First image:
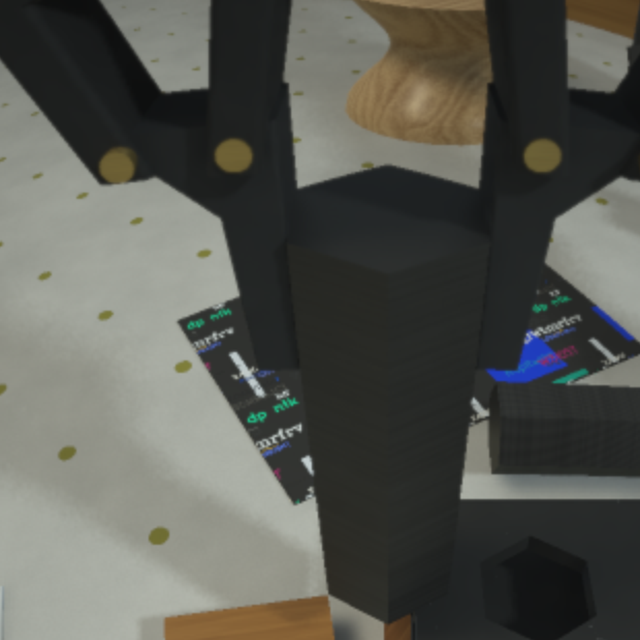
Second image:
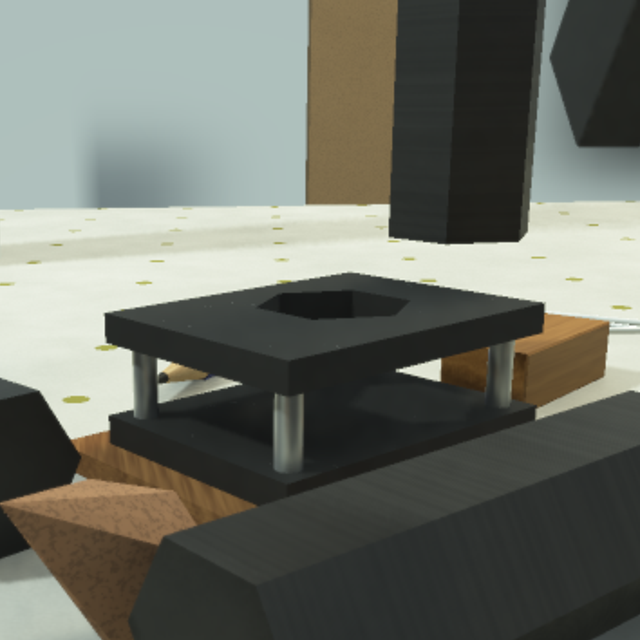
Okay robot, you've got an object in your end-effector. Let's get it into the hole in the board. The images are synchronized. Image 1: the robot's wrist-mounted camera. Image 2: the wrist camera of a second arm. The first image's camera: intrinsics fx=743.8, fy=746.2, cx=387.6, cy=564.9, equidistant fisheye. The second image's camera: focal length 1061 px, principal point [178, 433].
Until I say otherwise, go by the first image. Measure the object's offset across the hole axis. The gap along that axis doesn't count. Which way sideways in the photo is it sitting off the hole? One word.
left
